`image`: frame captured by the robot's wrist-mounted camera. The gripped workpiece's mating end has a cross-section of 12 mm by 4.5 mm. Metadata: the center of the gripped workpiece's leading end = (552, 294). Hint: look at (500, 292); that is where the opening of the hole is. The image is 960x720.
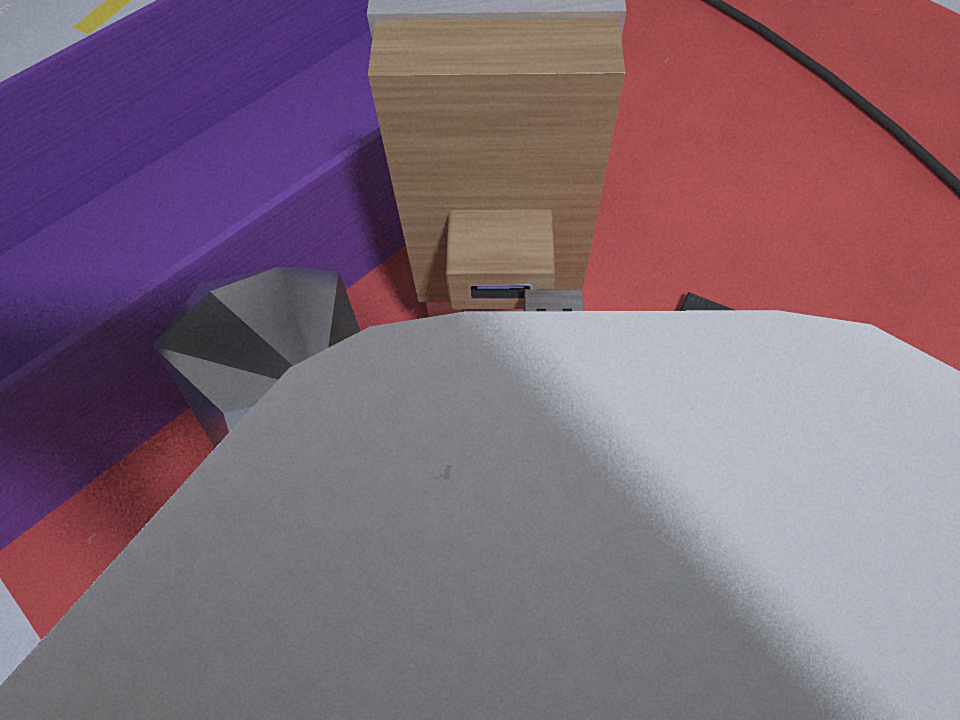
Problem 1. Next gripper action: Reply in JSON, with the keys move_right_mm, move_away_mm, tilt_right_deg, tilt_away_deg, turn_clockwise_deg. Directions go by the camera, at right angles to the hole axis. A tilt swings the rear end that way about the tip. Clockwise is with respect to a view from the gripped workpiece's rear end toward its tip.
{"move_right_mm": -10.9, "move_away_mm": -1.1, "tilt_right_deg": 0, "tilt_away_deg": -1, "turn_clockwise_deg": 0}
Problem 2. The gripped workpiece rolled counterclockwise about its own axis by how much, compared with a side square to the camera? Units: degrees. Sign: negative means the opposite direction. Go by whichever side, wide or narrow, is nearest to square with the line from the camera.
-4.8
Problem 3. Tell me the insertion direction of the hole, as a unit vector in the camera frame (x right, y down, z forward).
[0.00, -0.89, 0.45]
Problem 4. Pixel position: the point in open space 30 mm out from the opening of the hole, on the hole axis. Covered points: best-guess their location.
(500, 426)
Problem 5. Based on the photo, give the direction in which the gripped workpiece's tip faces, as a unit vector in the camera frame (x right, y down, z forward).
[0.01, -0.90, 0.44]
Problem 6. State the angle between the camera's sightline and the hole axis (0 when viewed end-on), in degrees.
57.4 degrees
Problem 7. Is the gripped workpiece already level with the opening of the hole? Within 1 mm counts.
yes
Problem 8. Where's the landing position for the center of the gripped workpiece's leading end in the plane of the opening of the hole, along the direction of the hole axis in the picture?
(552, 293)
